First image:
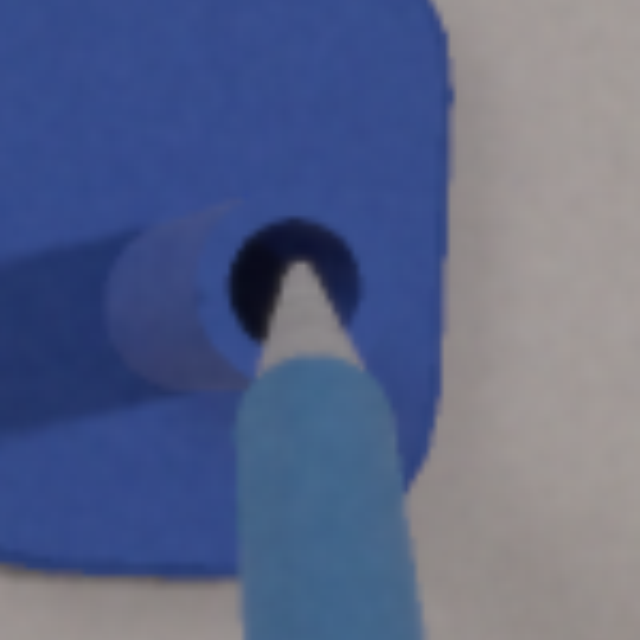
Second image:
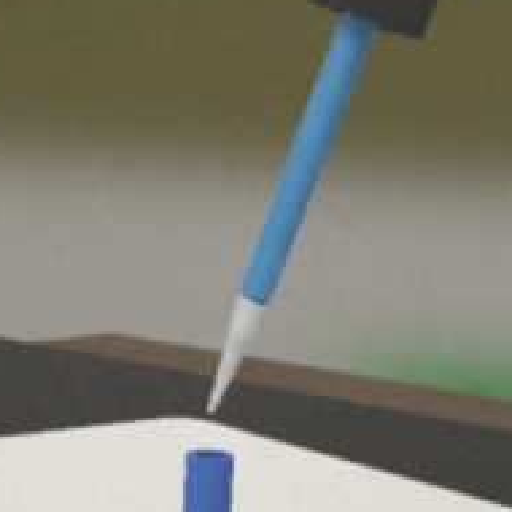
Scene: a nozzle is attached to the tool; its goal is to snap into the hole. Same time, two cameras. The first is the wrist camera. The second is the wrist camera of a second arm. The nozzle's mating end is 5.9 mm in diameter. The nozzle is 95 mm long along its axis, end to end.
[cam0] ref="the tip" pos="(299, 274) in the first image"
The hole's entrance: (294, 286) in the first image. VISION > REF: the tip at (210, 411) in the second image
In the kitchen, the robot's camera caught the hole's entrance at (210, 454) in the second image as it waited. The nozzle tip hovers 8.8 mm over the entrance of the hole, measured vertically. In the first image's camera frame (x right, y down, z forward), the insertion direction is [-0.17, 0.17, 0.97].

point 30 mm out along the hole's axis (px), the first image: (395, 269)
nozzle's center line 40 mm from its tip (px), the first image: (325, 548)
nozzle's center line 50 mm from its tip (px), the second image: (301, 174)
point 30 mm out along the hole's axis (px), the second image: (217, 303)
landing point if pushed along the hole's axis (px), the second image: (208, 455)
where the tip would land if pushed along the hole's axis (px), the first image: (273, 279)

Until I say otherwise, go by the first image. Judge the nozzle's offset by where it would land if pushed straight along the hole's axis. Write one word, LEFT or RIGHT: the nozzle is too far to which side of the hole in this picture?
LEFT

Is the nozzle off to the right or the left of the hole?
It's off to the left.

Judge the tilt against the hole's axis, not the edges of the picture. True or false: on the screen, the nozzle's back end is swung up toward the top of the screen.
False

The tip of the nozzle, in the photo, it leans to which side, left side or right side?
right

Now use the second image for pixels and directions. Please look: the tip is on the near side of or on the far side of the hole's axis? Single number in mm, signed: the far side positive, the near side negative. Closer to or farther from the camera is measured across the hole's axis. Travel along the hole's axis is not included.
-1.1
